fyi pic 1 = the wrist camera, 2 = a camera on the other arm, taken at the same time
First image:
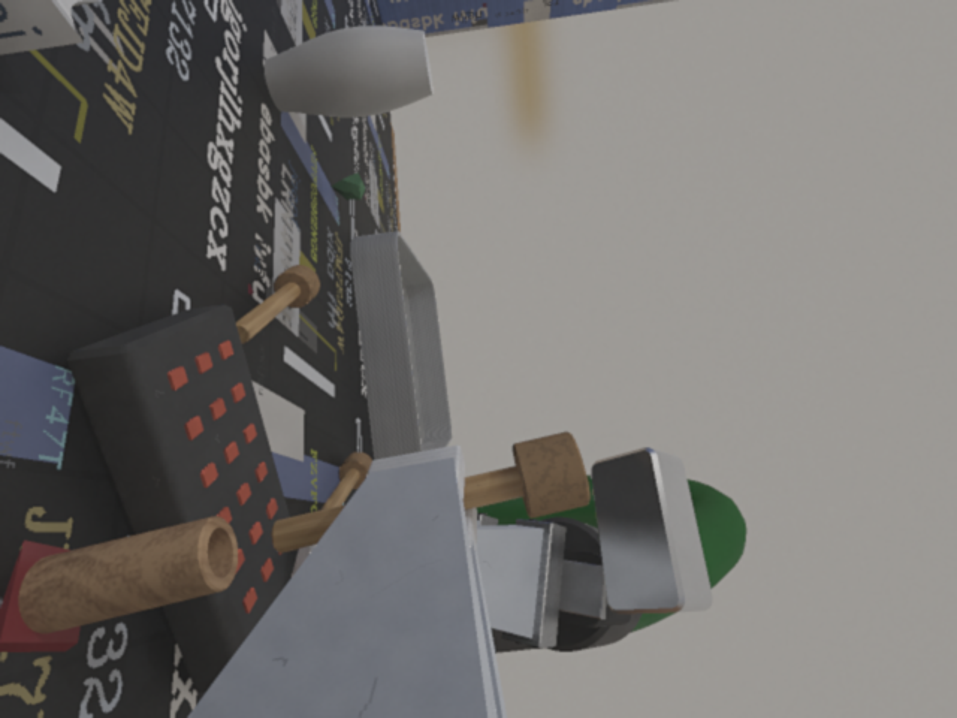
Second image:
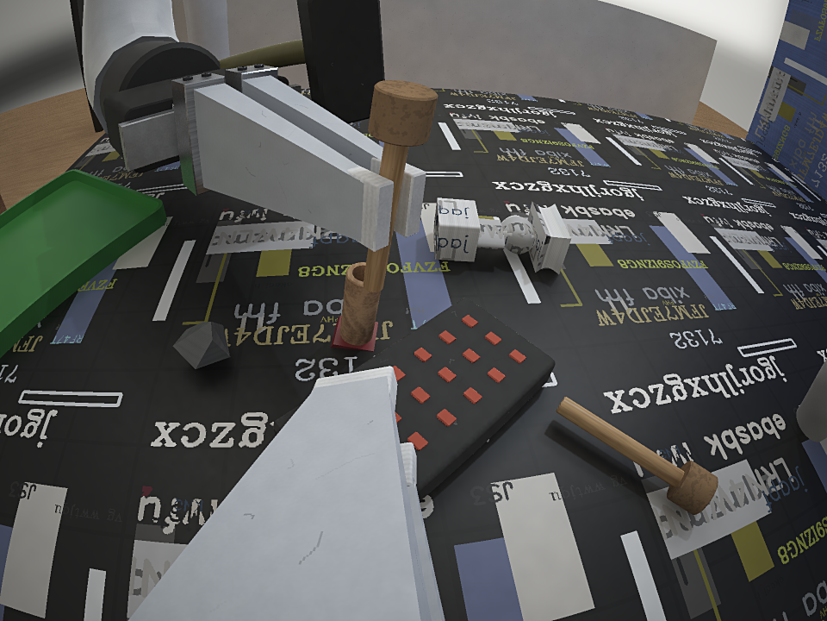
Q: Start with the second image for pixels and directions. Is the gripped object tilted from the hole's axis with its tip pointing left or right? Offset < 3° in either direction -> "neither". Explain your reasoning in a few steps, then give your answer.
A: Tip at [373, 286]
50 mm back along its center line: [398, 134]
If it were straight, that would be at [400, 134]
The difference has a component of 2.1 px left
At about 4.11 px/mm, that's 2.1 / 4.11 = 0.5 mm
Its tail end leans asin(0.5 / 50) = 1° that way, so its tip points right
=> neither
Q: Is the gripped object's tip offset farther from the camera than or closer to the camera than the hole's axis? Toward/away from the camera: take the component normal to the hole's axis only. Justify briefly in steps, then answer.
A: The second image: tip at [373, 286], hole at [364, 273]
The first image: tip at [277, 536], hole at [221, 552]
Let g be the gap along the axis, d the offset away from the second image's camera, and s the offset to the right in the second image
s ≈ 3.3 mm
In the second image it looks -3.6 mm out along the axis: 0.77 g + 0.64 d - 0.01 s = -3.6
In the first image it looks 10.2 mm out along the axis: 0.88 g - 0.46 d + 0.11 s = 10.2
Solving: g = 5.1 mm, d = -11.7 mm
=> Closer
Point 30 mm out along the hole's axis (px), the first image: [387, 512]
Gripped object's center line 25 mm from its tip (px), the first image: [400, 508]
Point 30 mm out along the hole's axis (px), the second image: [377, 196]
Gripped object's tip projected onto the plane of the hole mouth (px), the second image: [371, 298]
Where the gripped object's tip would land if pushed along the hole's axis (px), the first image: [252, 543]
